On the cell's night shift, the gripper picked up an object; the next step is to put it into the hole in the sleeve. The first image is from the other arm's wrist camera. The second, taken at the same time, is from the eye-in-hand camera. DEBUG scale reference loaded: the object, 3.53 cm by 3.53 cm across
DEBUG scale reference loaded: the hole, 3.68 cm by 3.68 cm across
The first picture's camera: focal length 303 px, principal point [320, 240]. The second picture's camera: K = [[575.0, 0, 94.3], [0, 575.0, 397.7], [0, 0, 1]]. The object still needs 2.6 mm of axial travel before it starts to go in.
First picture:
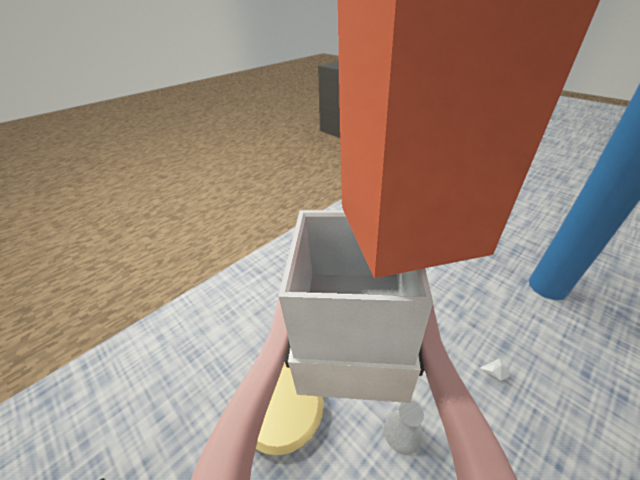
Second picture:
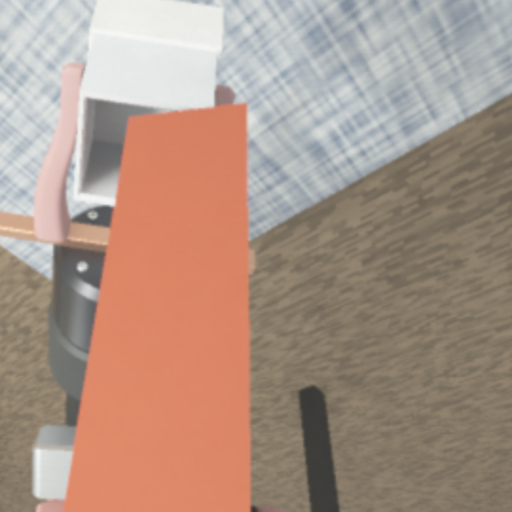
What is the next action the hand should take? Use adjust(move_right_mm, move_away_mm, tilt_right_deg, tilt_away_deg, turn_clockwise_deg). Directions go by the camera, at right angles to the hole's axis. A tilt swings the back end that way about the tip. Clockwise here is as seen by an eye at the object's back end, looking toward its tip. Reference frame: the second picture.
adjust(-17.7, 3.9, 0, 0, 17)
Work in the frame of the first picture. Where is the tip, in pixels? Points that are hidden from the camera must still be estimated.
[408, 231]
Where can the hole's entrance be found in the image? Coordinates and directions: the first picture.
[354, 247]
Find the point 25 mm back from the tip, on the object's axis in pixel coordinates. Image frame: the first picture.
[419, 159]
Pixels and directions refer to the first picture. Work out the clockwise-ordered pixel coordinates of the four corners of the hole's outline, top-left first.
[305, 214], [405, 214], [422, 294], [288, 289]
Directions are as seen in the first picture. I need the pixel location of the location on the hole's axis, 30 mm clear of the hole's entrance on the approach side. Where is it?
[355, 161]
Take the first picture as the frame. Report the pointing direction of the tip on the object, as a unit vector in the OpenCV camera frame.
[0.06, 0.76, 0.65]
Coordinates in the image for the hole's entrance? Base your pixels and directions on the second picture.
[137, 159]
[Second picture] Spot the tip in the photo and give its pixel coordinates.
[191, 158]
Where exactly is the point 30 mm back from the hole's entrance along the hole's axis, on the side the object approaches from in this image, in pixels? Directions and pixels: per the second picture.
[128, 220]
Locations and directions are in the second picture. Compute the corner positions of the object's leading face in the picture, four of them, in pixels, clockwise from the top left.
[133, 117], [242, 104], [242, 195], [148, 203]
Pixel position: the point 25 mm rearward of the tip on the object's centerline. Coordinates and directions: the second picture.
[187, 210]
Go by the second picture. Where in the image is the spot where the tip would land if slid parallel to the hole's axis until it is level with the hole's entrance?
[191, 153]
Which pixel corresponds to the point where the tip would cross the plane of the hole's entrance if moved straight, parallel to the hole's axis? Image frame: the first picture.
[407, 237]
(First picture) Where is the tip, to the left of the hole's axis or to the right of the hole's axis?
Right
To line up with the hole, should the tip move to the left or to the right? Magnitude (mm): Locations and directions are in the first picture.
16.6 mm left
